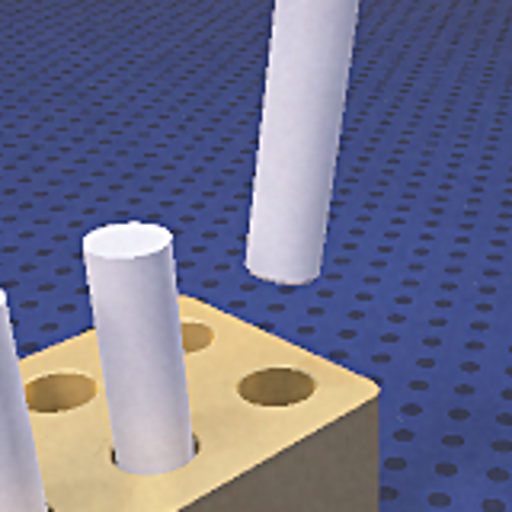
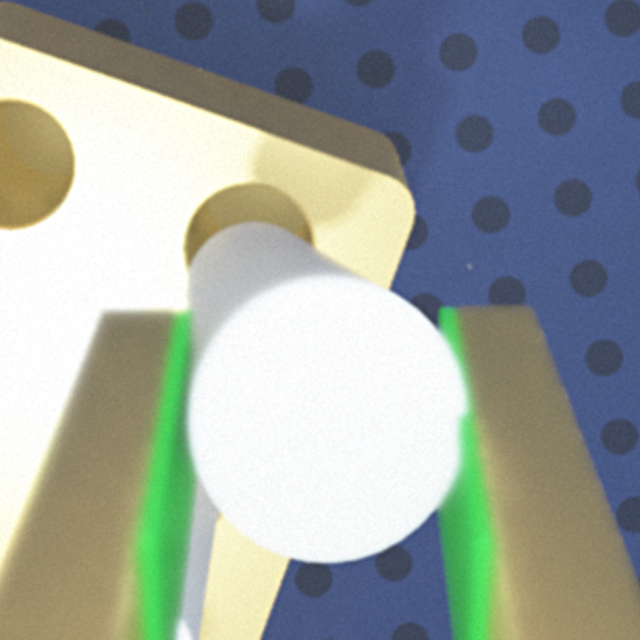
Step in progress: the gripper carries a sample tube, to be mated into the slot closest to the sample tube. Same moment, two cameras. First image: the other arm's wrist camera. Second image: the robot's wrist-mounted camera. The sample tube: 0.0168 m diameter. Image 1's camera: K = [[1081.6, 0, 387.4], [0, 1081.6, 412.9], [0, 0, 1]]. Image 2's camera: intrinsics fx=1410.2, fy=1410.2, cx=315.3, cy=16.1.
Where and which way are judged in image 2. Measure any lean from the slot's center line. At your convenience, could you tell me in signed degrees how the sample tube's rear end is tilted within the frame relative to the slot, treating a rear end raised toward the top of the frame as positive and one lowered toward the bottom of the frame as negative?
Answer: +10°
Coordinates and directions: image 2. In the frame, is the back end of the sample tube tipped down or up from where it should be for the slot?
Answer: up
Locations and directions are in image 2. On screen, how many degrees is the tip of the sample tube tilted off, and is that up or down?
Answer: 10°, down
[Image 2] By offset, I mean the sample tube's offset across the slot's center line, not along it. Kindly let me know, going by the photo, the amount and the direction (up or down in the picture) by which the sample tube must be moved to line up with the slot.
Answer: Down, 1.9 mm
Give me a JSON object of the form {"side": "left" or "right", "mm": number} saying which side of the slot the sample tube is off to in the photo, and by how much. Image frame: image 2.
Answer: {"side": "right", "mm": 1.9}
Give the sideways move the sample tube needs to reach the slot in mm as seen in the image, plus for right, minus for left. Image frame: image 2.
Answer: -1.9 mm
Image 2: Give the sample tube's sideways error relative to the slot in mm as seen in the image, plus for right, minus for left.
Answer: +1.9 mm
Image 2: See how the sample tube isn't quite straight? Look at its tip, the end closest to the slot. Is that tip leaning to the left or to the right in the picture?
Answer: Left
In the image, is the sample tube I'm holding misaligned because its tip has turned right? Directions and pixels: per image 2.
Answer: No
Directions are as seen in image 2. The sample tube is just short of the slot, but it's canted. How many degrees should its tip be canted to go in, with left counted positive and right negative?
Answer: -6°
